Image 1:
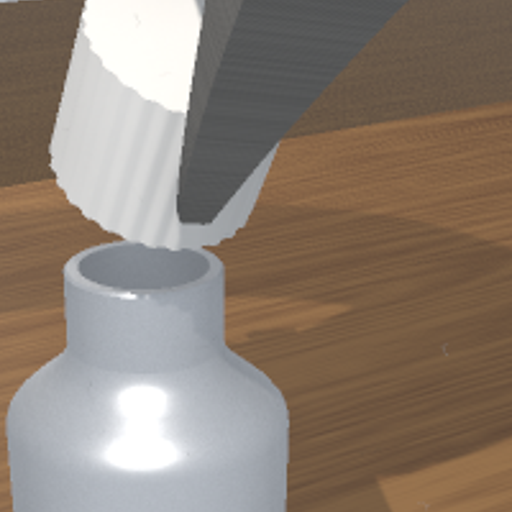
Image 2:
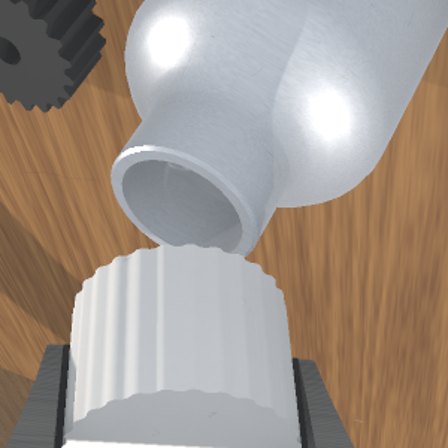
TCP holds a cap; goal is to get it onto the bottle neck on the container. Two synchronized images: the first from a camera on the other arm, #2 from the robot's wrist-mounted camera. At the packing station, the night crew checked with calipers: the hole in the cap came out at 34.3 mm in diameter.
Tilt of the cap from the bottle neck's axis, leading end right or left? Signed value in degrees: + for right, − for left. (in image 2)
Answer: -23.6
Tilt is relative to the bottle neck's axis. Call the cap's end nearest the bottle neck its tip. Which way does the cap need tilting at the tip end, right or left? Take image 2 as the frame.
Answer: Right
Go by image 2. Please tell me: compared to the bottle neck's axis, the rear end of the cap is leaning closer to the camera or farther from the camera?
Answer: closer
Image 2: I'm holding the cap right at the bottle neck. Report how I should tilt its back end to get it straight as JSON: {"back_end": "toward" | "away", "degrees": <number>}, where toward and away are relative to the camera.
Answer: {"back_end": "away", "degrees": 16.1}
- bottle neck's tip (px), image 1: [144, 265]
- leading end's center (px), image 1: [153, 174]
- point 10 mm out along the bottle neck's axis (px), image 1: [142, 217]
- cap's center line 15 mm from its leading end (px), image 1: [173, 110]
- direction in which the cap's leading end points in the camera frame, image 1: [-0.28, 0.53, 0.80]
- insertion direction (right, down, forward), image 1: [0.00, 0.84, 0.54]
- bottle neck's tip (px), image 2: [180, 210]
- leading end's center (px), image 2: [178, 316]
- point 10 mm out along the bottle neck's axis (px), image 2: [158, 247]
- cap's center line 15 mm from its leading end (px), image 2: [179, 382]
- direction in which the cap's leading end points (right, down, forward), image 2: [0.02, -0.81, 0.59]
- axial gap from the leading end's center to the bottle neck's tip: 21.7 mm
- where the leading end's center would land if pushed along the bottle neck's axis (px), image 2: [228, 232]
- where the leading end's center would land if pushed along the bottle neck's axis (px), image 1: [155, 283]
